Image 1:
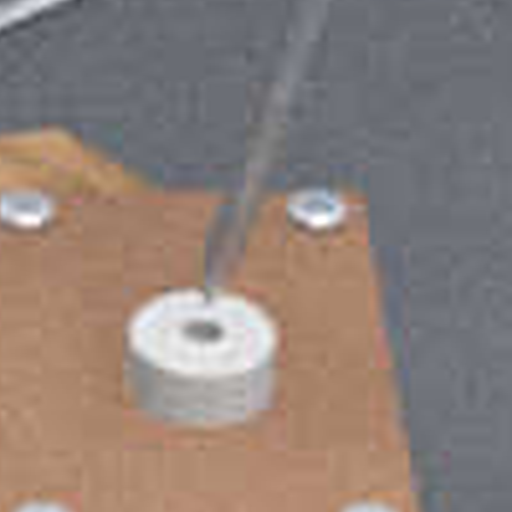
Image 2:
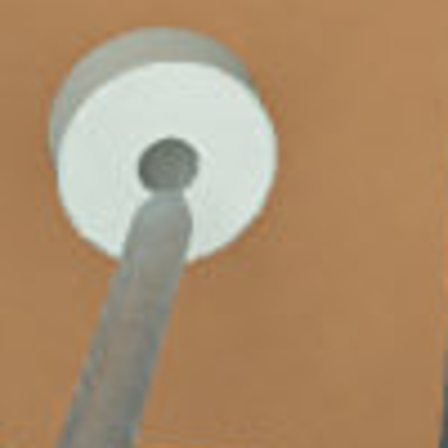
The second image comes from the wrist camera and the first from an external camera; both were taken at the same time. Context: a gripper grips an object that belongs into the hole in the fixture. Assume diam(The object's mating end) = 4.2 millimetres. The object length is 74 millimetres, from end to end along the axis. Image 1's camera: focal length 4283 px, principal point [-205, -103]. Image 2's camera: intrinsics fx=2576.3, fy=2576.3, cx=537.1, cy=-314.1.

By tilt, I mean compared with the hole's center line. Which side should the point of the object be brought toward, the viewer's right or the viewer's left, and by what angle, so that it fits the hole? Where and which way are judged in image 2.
The viewer's left, 14°

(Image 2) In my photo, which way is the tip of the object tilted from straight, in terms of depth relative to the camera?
Away from the camera
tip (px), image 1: [203, 306]
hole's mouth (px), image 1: [202, 331]
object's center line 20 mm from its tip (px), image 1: [259, 153]
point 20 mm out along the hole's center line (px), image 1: [209, 175]
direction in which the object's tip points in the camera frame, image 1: [-0.25, 0.84, 0.48]
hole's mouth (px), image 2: [168, 166]
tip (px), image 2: [174, 185]
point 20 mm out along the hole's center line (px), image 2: [210, 294]
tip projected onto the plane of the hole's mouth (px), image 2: [168, 166]
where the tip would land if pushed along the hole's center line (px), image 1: [202, 331]
